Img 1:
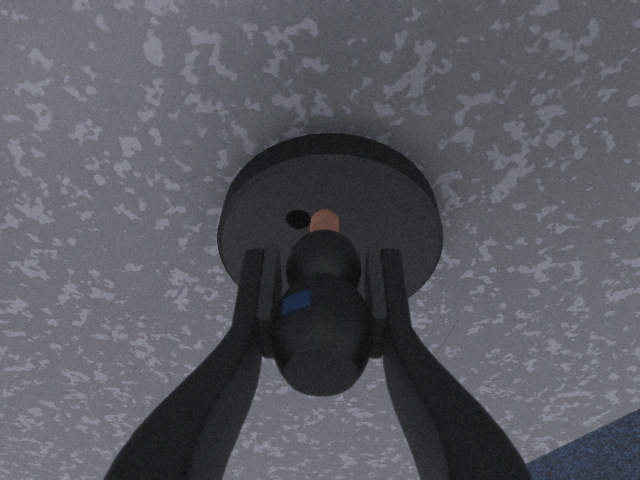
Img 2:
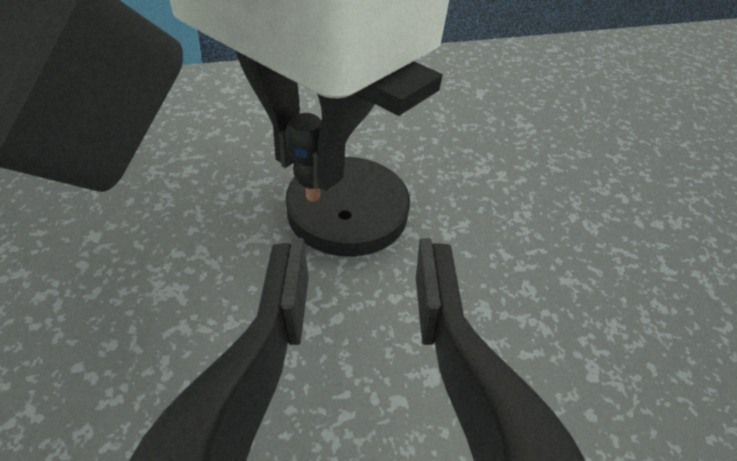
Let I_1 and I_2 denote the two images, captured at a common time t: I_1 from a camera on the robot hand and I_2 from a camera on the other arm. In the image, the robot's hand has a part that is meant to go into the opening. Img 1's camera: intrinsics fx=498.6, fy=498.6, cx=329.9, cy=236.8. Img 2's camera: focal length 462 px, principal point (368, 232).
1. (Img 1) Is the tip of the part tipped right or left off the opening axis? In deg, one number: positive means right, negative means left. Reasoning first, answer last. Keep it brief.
Tip at (325, 216)
30 mm back along its center line: (322, 321)
If it were straight, that would be at (323, 330)
The difference has a component of 1.7 px left
At about 6.05 px/mm, that's 1.7 / 6.05 = 0.3 mm
Its tail end leans asin(0.3 / 30) = 1° that way, so its tip points right
So: 1
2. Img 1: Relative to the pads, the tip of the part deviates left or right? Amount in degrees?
0 deg
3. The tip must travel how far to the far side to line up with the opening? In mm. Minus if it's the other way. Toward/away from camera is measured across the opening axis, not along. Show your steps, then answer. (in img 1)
Img 1: tip at (325, 216), opening at (298, 220)
Img 2: tip at (313, 198), opening at (344, 214)
Let g be the gap along the axis, d the offset away from img 1's camera, and s the offset to the right in img 1
s ≈ 6.1 mm
In img 1 it looks -1.2 mm out along the axis: 0.64 g + 0.77 d - 0.03 s = -1.2
In img 2 it looks -13.6 mm across the axis (right is positive): 0.69 d - 0.72 s = -13.6
Solving: g = 14.5 mm, d = -13.3 mm
So: 13.3
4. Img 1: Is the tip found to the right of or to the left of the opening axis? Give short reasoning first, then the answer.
Tip at (325, 216), opening at (298, 220)
Gap along the axis ≈ 14.5 mm
Pushed straight in, it lands at (325, 177)
Its miss has a component of 25.1 px right
Scale that way ≈ 4.14 px/mm
Offset = 25.1 / 4.14 = 6.1 mm
So: right
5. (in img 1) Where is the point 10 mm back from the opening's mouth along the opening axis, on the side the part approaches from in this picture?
(296, 247)
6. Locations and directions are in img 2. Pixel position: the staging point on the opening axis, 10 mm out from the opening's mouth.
(345, 198)
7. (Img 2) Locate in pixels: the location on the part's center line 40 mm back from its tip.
(305, 123)
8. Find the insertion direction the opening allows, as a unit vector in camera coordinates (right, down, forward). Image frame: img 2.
[-0.07, 0.67, 0.74]
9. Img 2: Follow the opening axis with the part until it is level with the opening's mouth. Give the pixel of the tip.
(314, 222)
